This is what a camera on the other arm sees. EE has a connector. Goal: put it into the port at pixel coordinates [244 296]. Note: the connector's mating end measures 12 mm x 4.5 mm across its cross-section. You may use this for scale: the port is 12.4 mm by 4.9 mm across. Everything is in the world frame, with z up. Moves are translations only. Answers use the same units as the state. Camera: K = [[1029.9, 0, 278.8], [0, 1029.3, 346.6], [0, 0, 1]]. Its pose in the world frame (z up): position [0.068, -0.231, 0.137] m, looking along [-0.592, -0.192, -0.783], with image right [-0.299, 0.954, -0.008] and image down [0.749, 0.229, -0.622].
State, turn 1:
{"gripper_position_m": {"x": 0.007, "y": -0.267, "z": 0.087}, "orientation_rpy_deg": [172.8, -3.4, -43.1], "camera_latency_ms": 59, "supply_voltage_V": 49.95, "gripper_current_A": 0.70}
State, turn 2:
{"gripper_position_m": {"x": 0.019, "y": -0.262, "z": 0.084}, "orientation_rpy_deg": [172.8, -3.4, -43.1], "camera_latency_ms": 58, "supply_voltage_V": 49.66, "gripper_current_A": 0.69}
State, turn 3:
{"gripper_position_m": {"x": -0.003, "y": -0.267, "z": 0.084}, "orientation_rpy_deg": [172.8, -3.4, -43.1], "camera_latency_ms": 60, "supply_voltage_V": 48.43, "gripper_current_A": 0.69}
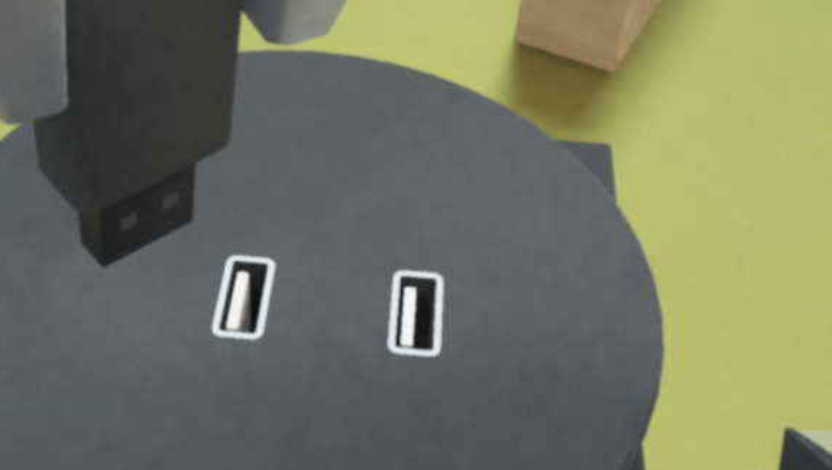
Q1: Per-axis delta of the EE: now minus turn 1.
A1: {"x": -0.010, "y": 0.000, "z": -0.003}
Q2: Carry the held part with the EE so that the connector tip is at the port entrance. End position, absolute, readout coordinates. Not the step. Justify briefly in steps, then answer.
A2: Now at {"x": -0.003, "y": -0.267, "z": 0.084}
Move by {"x": -0.011, "y": 0.008, "z": -0.020}
x: -0.003 - 0.011 = -0.014
y: -0.267 + 0.008 = -0.259
z: 0.084 - 0.020 = 0.064
Answer: {"x": -0.014, "y": -0.259, "z": 0.064}
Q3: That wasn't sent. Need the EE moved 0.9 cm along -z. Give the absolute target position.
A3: {"x": -0.003, "y": -0.267, "z": 0.075}
